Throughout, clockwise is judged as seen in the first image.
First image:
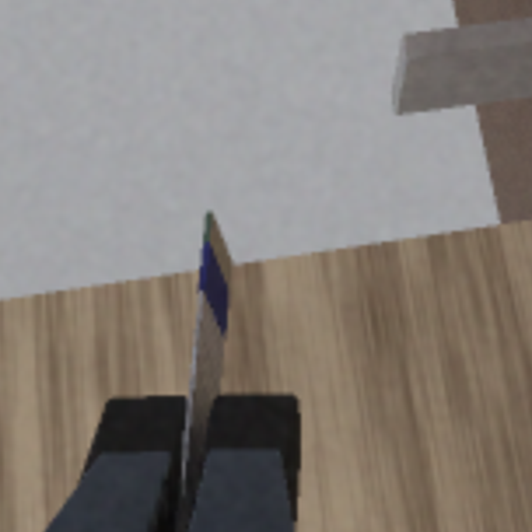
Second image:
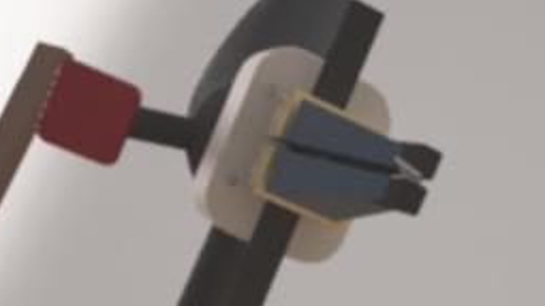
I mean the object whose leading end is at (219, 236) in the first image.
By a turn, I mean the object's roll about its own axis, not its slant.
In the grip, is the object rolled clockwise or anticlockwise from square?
anticlockwise
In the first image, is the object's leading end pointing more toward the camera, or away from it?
away
